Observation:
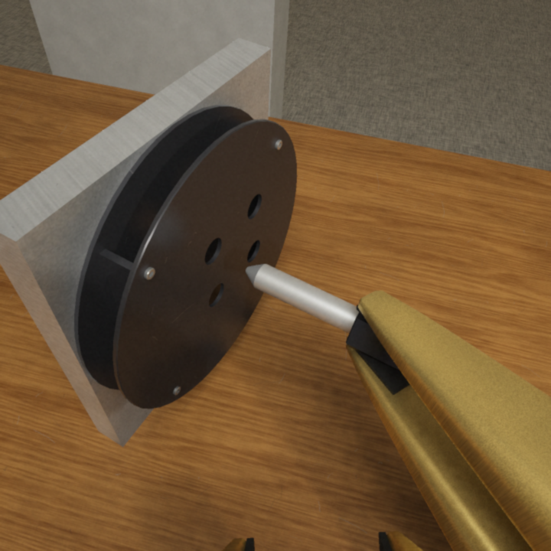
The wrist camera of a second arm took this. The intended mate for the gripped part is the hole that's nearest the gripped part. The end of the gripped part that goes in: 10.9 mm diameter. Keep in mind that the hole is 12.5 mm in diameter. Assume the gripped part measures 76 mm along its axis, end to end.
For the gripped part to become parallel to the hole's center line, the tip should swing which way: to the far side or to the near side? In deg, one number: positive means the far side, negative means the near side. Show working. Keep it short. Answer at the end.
If it were straight, the gripped part would be seen about 70° from end-on
It's seen about 70° from end-on
Its tail end leans 70 - 70 = 0°
Final answer: 0

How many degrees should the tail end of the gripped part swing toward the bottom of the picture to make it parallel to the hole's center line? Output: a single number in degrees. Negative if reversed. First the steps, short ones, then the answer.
Tip at (247,269)
50 mm back along its center line: (357,322)
If it were straight, that would be at (357,322)
The difference has a component of 0.2 px toward the top of the picture
At about 2.6 px/mm, that's 0.2 / 2.6 = 0.1 mm
Its tail end leans asin(0.1 / 50) = 0° that way
Final answer: 0
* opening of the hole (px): (213,251)
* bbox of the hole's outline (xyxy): [204, 237, 221, 264]
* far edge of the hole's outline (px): (218,253)
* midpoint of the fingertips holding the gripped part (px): (360,317)
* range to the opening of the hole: 20.8 cm
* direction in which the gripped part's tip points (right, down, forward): [-0.87, -0.41, 0.28]
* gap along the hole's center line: 17.2 mm
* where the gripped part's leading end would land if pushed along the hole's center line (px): (212,252)
